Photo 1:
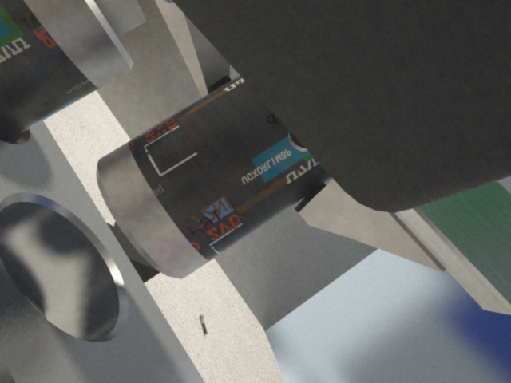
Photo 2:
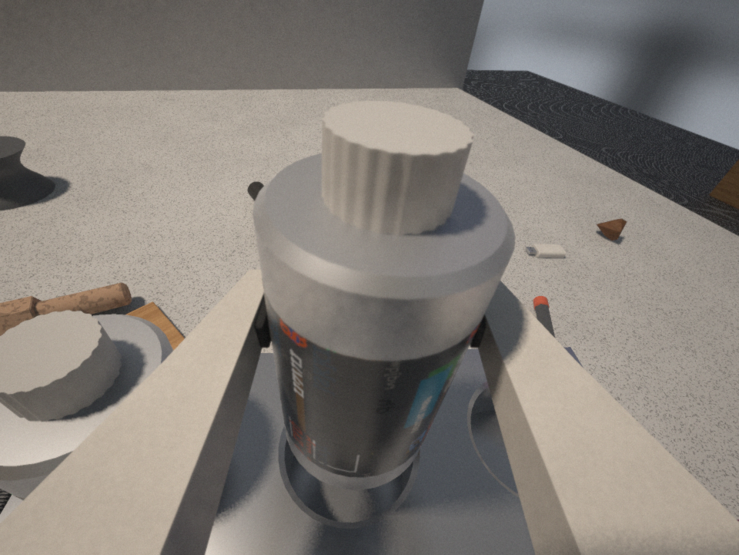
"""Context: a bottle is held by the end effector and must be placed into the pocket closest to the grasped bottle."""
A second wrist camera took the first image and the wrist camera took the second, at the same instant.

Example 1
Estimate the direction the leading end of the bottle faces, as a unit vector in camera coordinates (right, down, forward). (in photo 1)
[-0.83, 0.54, -0.12]

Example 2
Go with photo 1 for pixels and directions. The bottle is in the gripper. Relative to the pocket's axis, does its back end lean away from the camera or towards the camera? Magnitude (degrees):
0°

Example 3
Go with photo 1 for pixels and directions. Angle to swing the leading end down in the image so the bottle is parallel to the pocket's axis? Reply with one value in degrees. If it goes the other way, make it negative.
0

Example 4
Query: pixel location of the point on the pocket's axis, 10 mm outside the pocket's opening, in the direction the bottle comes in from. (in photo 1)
[103, 243]

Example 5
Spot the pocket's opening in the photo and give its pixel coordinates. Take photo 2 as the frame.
[350, 443]

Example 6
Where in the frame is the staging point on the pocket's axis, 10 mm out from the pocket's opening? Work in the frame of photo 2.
[351, 431]

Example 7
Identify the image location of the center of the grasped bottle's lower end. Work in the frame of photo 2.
[355, 414]

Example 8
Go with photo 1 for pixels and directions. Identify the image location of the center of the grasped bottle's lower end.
[140, 221]

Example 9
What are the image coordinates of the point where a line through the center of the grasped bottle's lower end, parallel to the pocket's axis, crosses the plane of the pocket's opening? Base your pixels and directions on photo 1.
[74, 264]

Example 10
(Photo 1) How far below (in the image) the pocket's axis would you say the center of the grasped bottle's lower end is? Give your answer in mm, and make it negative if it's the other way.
+0.4

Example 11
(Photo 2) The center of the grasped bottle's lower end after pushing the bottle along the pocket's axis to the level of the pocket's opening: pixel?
[351, 443]

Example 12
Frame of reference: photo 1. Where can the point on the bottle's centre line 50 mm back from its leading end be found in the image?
[273, 137]

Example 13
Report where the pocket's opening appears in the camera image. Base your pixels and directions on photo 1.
[74, 262]

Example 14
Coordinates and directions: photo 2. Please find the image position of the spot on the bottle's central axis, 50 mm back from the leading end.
[371, 307]
